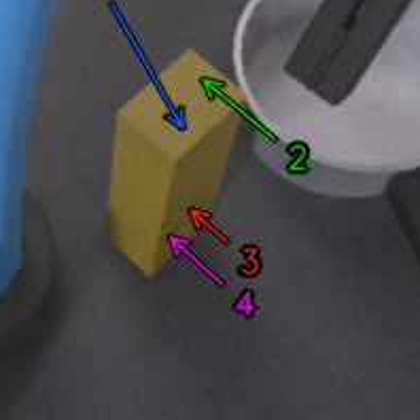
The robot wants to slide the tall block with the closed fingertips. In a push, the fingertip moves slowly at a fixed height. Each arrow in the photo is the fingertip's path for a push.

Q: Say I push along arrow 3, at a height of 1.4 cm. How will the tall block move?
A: It slides, and turns counterclockwise by about 35° (seen from above).
